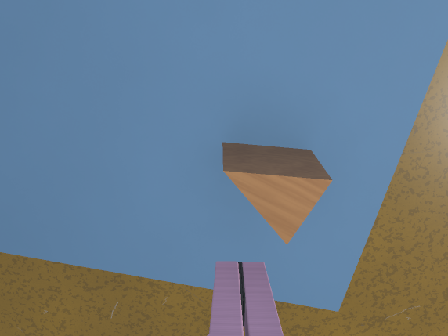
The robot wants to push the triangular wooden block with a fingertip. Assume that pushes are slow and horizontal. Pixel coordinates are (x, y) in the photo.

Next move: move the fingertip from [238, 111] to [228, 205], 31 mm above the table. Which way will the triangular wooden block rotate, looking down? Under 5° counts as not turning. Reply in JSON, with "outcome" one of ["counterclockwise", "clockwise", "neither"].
{"outcome": "counterclockwise"}
